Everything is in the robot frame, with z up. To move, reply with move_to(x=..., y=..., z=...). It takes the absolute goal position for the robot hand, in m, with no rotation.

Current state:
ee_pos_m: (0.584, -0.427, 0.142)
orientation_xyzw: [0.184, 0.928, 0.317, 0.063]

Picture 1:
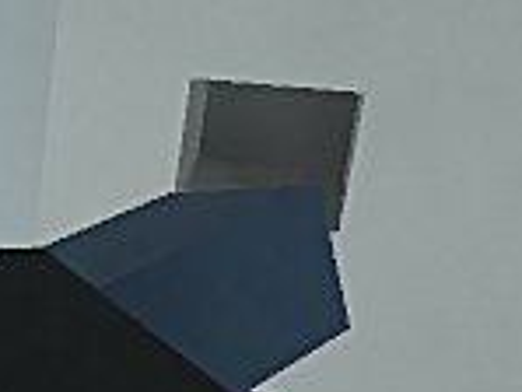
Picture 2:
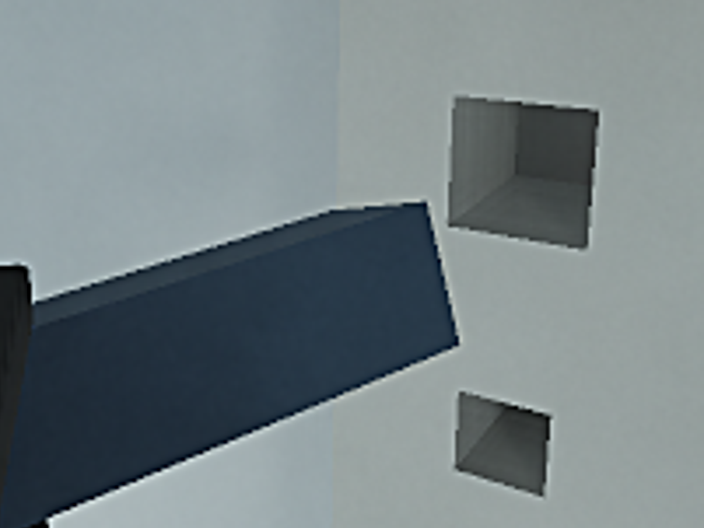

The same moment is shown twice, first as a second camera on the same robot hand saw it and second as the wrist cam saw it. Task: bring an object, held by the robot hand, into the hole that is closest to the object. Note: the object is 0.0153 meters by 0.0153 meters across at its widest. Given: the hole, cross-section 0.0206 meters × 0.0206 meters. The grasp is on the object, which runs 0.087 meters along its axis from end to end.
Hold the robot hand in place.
move_to(x=0.584, y=-0.427, z=0.142)
